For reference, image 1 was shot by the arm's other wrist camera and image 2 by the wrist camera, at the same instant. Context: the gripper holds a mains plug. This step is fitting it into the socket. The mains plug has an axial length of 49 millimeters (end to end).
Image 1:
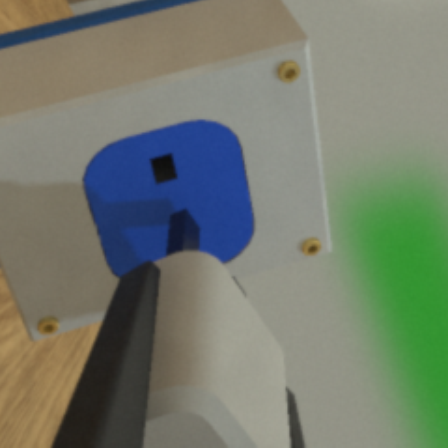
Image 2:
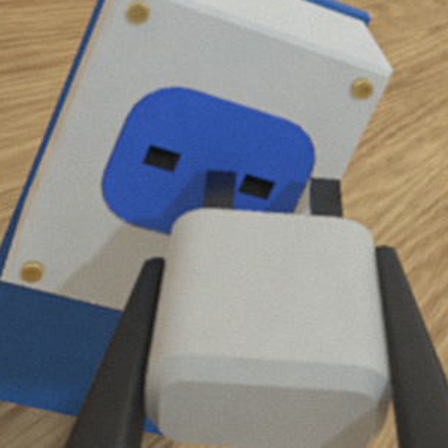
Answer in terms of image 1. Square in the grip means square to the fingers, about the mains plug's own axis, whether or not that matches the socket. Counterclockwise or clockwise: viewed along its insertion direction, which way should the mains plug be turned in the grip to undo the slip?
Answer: It should be turned counterclockwise in the grip.

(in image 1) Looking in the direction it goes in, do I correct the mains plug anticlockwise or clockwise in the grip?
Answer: anticlockwise

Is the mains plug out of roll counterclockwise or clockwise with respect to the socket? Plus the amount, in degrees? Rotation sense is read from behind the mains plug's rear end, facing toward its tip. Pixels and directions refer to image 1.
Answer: counterclockwise, 19°

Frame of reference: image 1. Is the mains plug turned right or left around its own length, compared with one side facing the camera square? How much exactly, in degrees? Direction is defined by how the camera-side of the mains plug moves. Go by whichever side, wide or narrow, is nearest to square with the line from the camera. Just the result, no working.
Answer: left, 30°

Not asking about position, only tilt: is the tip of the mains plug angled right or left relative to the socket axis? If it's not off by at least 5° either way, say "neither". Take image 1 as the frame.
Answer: right

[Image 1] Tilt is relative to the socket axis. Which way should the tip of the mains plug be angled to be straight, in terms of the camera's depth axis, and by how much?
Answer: Toward the camera, 3°

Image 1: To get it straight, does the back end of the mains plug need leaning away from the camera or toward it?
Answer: Away from the camera

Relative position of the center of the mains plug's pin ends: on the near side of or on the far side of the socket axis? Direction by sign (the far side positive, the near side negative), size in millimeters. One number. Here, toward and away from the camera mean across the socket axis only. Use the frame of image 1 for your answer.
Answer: 12
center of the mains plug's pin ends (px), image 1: [209, 253]
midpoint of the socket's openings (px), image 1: [173, 207]
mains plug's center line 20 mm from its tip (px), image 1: [206, 328]
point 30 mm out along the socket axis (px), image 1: [201, 318]
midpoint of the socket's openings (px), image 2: [209, 173]
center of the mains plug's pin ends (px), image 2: [273, 179]
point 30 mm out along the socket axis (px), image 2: [217, 269]
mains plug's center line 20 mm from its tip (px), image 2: [271, 258]
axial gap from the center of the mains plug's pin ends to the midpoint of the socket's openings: 4 mm
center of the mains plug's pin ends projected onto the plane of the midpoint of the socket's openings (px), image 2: [270, 168]
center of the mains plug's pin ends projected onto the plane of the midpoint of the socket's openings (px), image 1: [205, 239]
